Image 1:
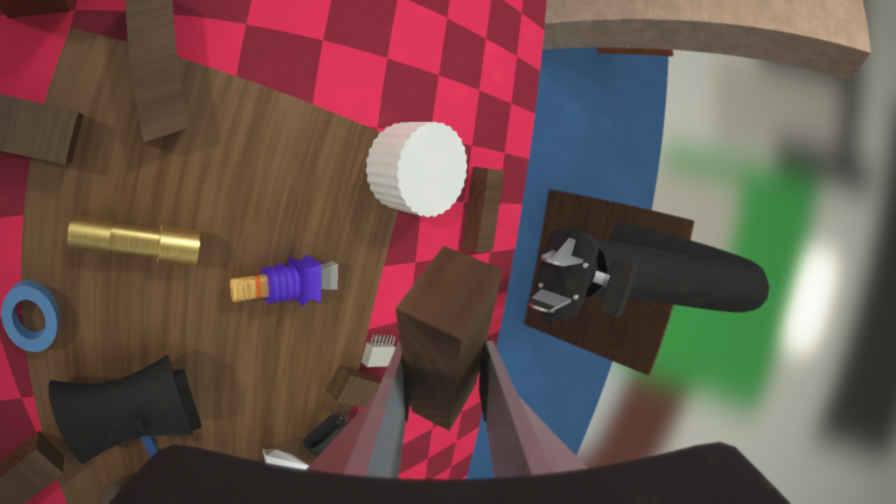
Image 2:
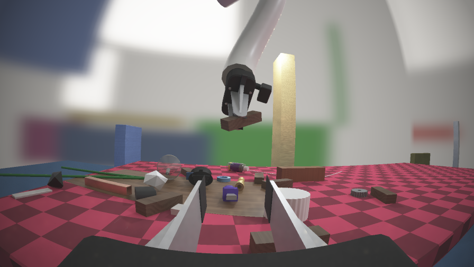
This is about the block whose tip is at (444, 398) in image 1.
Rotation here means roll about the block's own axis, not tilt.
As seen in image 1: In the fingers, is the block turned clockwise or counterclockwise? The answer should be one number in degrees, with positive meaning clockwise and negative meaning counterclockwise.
29

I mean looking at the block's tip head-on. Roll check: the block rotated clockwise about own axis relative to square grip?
No

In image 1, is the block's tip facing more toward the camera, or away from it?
Away
